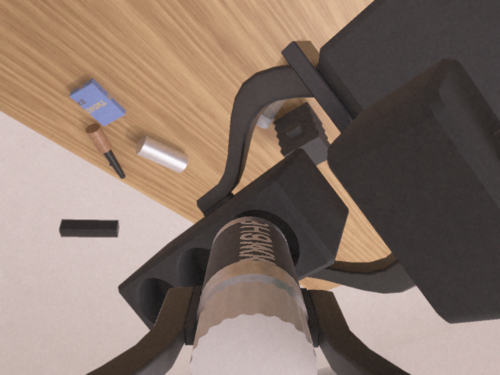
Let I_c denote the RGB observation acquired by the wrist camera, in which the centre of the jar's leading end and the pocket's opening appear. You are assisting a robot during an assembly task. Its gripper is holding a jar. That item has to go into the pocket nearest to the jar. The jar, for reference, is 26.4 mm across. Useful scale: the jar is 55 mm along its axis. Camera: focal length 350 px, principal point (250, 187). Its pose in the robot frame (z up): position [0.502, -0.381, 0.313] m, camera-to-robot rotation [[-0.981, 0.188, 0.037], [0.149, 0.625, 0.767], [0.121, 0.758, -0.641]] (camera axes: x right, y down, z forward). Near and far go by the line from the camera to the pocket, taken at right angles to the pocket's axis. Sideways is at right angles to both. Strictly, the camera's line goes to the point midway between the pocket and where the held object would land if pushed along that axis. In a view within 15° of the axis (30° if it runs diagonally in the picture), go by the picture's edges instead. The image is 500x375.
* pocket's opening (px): (261, 245)
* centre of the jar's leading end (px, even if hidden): (249, 250)
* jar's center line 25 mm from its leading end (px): (251, 288)
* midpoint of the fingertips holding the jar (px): (251, 293)
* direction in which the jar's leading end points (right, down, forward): [-0.01, -0.25, 0.97]
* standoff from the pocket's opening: 4.5 mm
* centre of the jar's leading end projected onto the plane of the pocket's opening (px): (254, 244)

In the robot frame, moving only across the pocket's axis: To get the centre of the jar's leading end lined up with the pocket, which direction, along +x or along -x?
-x

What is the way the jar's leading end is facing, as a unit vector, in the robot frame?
[0.00, 0.59, -0.81]

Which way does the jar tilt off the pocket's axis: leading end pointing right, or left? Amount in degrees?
left, 15.1°

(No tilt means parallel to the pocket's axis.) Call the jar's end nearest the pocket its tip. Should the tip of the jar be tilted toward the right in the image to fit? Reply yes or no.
yes

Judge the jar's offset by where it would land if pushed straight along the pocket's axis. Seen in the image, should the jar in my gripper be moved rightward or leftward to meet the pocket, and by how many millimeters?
Rightward, 2.3 mm

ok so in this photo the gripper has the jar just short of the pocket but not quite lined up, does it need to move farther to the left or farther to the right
farther to the right

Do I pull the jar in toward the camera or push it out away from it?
Pull it in toward the camera, 1.4 mm.

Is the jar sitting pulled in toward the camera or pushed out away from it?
Pushed out away from the camera, 1.4 mm.

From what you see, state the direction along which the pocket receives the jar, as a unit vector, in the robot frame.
[-0.39, 0.50, -0.77]

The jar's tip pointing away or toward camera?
away

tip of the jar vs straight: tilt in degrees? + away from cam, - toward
+17.6°
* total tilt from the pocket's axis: 23.0°
